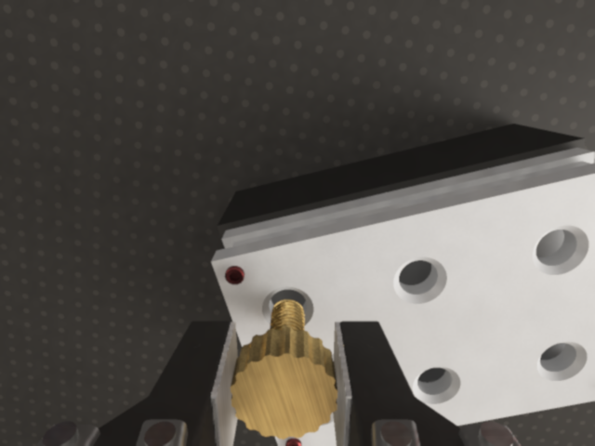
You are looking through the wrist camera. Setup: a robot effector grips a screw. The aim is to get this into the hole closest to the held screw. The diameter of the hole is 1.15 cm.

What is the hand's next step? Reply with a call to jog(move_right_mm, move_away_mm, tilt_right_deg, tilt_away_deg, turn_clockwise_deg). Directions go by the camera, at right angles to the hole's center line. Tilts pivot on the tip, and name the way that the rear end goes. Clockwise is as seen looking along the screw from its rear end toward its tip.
jog(0.0, -0.2, 0, 0, 0)
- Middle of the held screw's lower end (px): [287, 312]
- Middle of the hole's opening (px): [287, 309]
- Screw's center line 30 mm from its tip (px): [284, 388]
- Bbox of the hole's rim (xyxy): [268, 292, 306, 325]
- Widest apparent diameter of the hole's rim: 38 px
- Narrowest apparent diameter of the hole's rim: 33 px
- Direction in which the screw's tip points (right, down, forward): [0.00, -0.35, 0.94]
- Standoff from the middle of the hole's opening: 1.5 mm
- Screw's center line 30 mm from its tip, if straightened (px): [284, 388]
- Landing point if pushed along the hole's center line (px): [287, 310]
